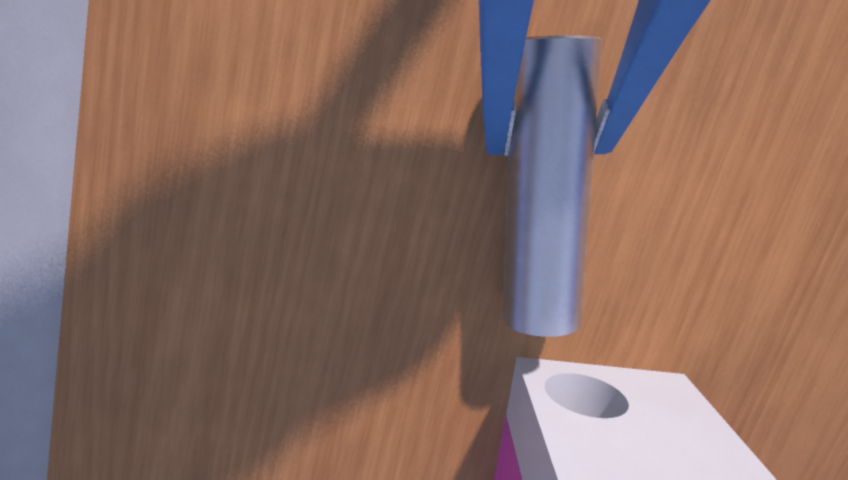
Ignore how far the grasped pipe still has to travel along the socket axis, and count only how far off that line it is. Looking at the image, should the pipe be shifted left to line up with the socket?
No
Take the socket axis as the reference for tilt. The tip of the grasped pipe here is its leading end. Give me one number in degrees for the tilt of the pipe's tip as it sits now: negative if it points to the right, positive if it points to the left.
-7°
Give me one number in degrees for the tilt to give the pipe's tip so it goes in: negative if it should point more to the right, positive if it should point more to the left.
+7°
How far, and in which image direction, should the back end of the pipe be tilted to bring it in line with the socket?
7° to the right
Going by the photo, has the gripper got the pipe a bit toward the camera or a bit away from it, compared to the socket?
A bit away from the camera, 1 mm.
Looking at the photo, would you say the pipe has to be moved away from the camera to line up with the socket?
No
